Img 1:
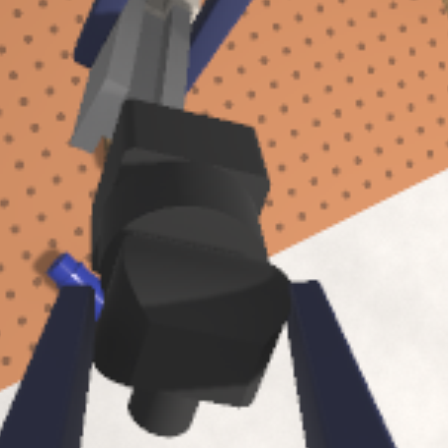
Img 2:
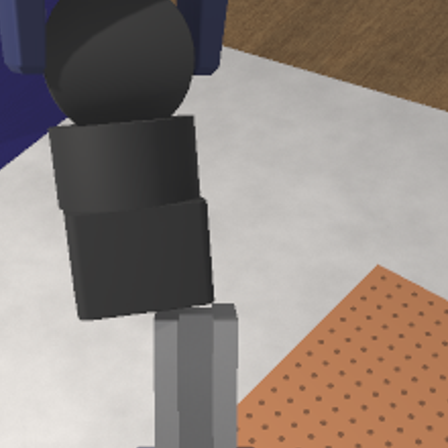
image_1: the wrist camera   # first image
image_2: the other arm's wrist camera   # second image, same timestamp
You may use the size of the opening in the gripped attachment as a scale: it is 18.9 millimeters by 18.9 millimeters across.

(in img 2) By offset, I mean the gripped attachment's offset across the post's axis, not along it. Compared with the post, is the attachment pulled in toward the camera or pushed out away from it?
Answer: Pushed out

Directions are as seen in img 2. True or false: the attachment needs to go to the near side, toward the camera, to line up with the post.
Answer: True

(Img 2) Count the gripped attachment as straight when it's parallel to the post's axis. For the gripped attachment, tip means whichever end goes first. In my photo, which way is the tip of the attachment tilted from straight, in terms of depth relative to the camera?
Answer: Away from the camera

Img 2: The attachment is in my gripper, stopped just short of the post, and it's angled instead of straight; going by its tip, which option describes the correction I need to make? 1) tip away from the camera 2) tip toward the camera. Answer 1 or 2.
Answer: 2

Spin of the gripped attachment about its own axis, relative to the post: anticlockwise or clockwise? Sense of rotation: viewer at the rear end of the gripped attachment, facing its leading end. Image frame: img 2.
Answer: anticlockwise

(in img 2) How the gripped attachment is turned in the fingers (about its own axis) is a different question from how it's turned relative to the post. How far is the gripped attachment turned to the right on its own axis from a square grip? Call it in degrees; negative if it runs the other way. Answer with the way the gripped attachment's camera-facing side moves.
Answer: -17
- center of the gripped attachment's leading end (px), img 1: (172, 170)
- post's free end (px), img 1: (126, 129)
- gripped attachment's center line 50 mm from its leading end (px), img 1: (190, 321)
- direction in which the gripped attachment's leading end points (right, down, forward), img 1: [-0.07, -0.41, 0.91]
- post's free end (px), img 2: (195, 311)
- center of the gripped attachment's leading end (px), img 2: (140, 295)
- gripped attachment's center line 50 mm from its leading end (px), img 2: (114, 56)
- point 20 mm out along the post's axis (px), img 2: (195, 218)
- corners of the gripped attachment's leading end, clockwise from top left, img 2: (73, 288), (190, 273), (216, 304), (78, 322)
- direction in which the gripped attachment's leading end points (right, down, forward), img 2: [0.08, 0.95, 0.29]
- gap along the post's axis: 2.9 mm
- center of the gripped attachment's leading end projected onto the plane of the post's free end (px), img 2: (140, 308)
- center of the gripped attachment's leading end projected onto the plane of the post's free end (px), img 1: (173, 163)
